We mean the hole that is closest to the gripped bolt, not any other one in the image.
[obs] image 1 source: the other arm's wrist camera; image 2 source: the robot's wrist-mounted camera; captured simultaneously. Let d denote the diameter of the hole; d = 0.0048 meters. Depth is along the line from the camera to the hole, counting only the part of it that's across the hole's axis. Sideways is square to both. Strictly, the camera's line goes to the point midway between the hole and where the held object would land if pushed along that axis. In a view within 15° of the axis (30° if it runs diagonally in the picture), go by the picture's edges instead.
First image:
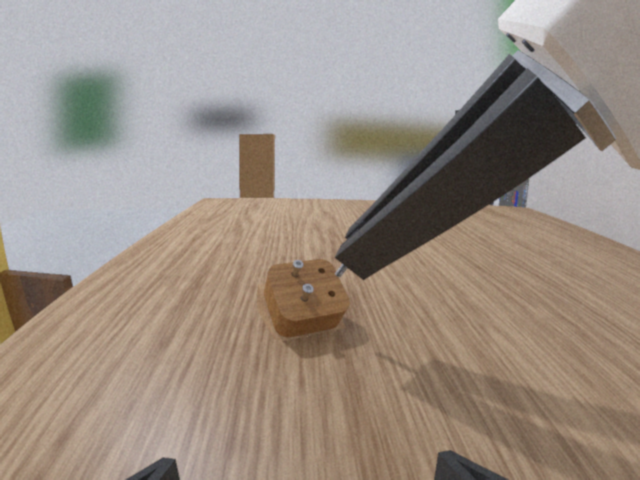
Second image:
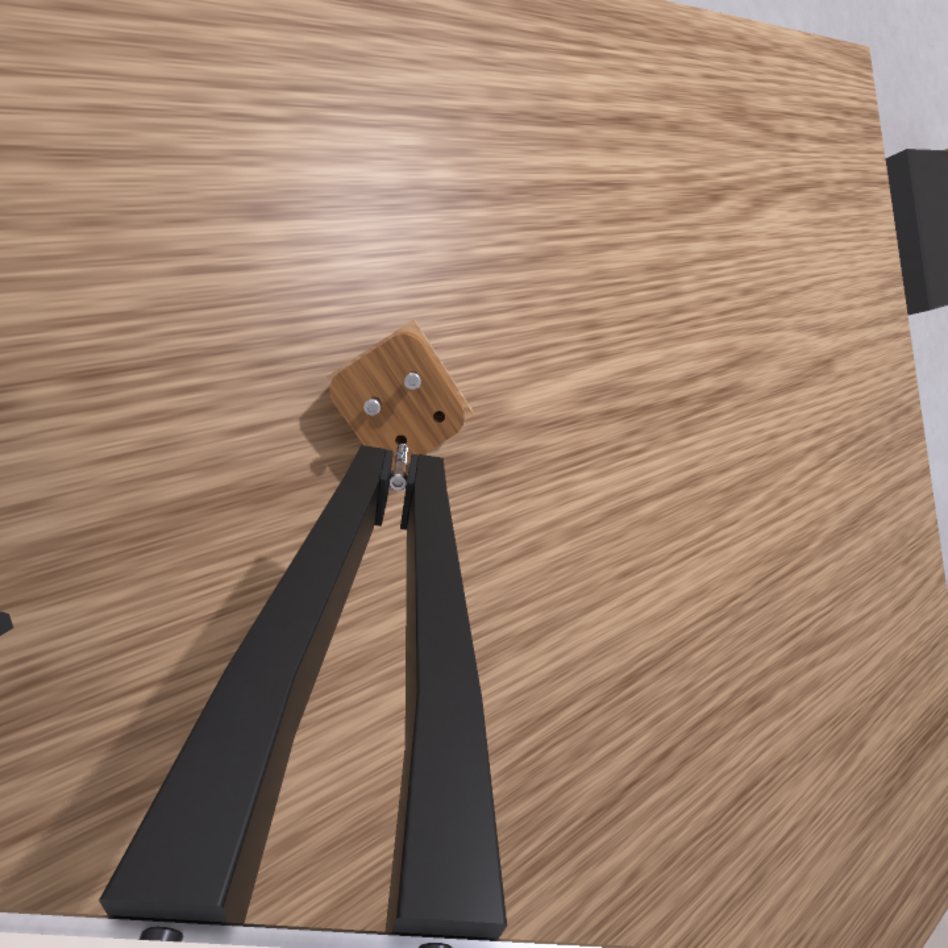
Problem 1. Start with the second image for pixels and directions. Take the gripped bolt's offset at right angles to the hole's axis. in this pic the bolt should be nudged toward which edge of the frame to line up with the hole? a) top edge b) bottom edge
b
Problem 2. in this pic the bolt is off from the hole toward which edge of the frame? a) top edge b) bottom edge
a
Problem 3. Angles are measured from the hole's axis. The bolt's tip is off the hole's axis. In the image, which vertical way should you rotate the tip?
Down
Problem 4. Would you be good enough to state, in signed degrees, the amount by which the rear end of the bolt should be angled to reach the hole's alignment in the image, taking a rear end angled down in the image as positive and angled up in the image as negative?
-8°
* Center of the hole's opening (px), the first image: [331, 293]
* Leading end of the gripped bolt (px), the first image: [338, 274]
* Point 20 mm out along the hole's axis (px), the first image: [341, 273]
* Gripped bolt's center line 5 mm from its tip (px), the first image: [342, 269]
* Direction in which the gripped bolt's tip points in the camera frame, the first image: [-0.37, 0.64, 0.68]
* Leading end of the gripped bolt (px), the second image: [402, 448]
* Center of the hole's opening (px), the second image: [401, 440]
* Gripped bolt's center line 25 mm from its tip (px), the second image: [398, 478]
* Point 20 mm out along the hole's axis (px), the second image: [397, 453]
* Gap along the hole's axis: 17 mm
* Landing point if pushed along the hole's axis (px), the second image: [405, 438]
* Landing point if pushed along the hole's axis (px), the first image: [330, 291]
